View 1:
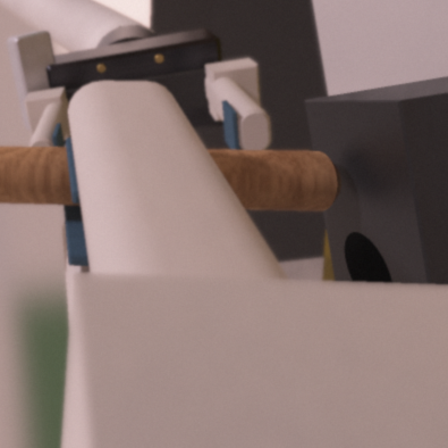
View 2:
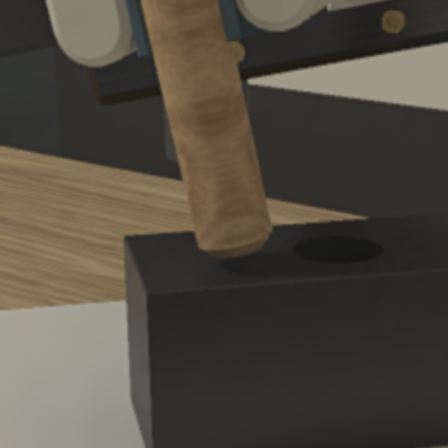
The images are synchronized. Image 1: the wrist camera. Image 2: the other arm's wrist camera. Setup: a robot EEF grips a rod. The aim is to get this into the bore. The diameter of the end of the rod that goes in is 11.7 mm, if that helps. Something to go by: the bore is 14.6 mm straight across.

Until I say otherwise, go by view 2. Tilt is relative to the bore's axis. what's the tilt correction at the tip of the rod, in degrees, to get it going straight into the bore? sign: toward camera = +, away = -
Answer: -3°

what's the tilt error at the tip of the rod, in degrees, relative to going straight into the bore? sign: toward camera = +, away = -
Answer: +3°

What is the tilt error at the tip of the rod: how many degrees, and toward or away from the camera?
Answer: 3° toward the camera

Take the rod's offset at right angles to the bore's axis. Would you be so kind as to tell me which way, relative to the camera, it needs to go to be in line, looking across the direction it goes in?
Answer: Away from the camera

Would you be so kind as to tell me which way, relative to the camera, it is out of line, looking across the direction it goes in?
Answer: Toward the camera

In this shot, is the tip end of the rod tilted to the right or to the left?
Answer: It's tilted to the right.

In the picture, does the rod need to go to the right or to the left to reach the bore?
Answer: It needs to go to the right.

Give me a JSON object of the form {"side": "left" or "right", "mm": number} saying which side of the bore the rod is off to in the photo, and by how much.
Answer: {"side": "left", "mm": 15.8}

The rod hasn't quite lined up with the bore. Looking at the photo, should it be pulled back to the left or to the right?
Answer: It should be pulled back to the right.
